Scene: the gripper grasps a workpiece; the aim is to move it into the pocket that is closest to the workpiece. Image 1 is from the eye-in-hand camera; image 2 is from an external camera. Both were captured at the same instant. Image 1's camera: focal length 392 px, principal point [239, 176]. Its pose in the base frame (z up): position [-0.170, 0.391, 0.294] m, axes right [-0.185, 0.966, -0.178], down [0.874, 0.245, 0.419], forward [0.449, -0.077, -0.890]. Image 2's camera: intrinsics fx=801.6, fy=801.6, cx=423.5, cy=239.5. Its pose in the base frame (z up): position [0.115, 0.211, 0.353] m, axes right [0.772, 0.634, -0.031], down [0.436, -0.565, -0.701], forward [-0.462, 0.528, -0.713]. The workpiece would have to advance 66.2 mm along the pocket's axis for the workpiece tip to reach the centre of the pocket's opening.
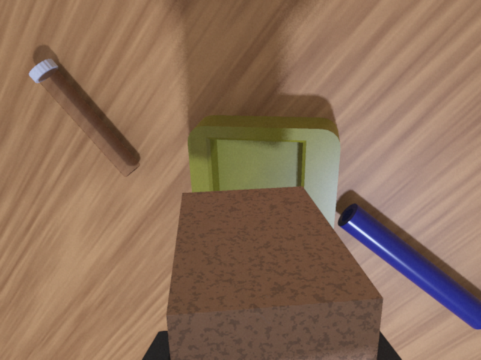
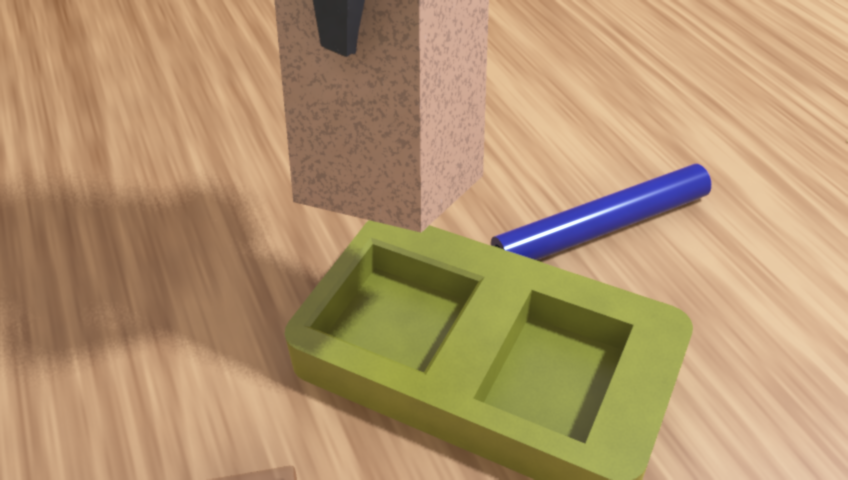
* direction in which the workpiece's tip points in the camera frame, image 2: [0.01, 0.88, 0.48]
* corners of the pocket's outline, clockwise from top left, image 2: [372, 241], [479, 278], [423, 369], [309, 324]
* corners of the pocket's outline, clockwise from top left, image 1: [209, 140], [302, 143], [299, 225], [214, 220]
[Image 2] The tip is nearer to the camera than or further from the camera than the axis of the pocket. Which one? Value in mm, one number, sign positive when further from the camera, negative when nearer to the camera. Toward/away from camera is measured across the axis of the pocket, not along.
3.4
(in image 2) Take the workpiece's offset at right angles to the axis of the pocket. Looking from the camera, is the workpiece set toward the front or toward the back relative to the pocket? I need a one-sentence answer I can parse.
It is set toward the back.
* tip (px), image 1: [244, 243]
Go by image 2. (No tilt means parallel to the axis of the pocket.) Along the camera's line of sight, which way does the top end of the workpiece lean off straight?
Away from the camera
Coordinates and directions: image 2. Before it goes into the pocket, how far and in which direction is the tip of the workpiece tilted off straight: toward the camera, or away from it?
17° toward the camera
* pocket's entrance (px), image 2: [396, 300]
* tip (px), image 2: [391, 188]
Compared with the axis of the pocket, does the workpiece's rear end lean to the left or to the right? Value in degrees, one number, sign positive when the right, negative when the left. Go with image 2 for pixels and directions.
3
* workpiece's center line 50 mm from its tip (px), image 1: [258, 307]
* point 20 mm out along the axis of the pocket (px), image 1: [250, 198]
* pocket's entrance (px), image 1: [255, 184]
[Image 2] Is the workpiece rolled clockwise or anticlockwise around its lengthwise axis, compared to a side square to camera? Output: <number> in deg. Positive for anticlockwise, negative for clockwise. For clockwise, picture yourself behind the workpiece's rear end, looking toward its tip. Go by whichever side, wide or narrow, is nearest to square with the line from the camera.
-30
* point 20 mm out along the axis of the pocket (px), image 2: [393, 271]
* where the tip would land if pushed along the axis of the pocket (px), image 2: [399, 294]
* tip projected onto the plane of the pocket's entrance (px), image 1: [261, 184]
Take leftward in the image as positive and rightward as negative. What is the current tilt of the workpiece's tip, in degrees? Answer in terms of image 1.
13°
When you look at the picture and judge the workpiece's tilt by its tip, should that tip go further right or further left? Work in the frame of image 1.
The tip should go further right.
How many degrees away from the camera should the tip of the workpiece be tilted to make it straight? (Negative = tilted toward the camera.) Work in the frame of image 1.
-10°
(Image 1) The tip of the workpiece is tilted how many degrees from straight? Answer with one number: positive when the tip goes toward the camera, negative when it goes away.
-10°
